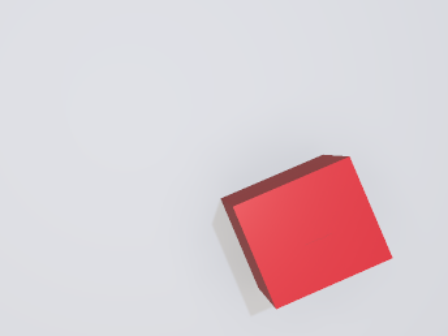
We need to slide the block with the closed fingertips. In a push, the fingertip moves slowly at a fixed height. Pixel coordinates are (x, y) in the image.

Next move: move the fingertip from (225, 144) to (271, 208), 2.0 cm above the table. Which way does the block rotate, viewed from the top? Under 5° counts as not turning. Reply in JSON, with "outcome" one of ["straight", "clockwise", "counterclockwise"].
{"outcome": "counterclockwise"}
